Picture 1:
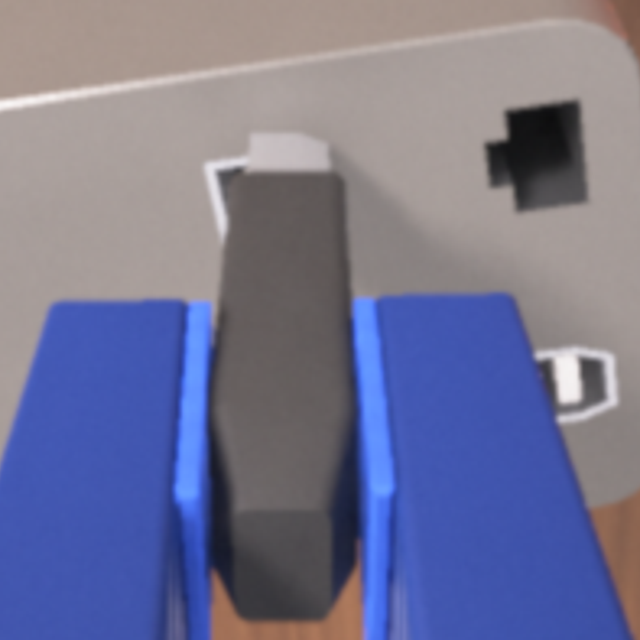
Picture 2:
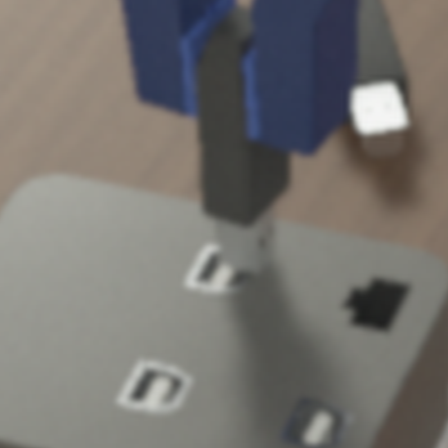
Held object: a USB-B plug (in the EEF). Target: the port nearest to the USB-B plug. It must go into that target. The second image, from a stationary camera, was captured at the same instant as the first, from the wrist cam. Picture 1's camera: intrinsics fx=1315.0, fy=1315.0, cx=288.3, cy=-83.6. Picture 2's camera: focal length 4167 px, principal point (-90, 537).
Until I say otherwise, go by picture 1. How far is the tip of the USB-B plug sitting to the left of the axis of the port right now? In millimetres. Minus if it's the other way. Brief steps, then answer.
Tip at (289, 168), port at (262, 198)
Gap along the axis ≈ 0.6 mm
Pushed straight in, it lands at (289, 165)
Its miss has a component of 28.1 px to the right
Scale that way ≈ 10.41 px/mm
Offset = 28.1 / 10.41 = 2.7 mm
=> -2.7
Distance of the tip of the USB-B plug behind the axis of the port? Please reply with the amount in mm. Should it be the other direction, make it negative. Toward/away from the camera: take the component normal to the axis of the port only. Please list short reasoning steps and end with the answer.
Picture 1: tip at (289, 168), port at (262, 198)
Picture 2: tip at (248, 258), port at (222, 270)
Let g be the gap along the axis, d the offset away from picture 1's camera, and s the offset to the right in picture 1
s ≈ 2.7 mm
In picture 1 it looks -2.8 mm out along the axis: 0.61 g + 0.79 d - 0.01 s = -2.8
In picture 2 it looks 1.6 mm out along the axis: 0.74 g - 0.56 d - 0.37 s = 1.6
Solving: g = 0.5 mm, d = -3.9 mm
=> -3.9
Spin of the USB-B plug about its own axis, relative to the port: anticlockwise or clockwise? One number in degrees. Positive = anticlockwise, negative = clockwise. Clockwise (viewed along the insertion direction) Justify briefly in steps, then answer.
Across its tip, its midline runs from (251, 168) to (328, 168)
Matched to the port, that would run from (252, 174) to (327, 163)
So it's rolled about 9° clockwise
=> -9
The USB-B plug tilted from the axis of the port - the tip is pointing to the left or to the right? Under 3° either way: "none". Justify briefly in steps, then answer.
Tip at (289, 168)
30 mm back along its center line: (285, 381)
If it were straight, that would be at (296, 410)
The difference has a component of 10.5 px to the left
At about 13.52 px/mm, that's 10.5 / 13.52 = 0.8 mm
Its back end leans asin(0.8 / 30) = 2° that way, so its tip points to the right
=> none
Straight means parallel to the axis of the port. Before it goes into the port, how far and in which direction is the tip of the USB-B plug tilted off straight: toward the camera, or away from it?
5° away from the camera
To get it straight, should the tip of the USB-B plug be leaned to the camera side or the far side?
Lean it 5° to the camera side.
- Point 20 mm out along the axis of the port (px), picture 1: (261, 348)
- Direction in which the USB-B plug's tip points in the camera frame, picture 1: [0.01, -0.34, 0.94]
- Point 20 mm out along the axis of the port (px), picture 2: (215, 179)
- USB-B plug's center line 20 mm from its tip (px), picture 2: (245, 160)
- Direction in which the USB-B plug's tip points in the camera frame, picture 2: [0.08, 0.76, 0.65]
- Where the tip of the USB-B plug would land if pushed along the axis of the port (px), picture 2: (248, 261)
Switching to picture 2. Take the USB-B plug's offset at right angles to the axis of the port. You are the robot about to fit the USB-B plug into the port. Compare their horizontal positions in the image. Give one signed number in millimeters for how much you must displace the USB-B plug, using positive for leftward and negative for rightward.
+4.4 mm
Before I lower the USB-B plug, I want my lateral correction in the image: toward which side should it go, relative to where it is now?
The left.
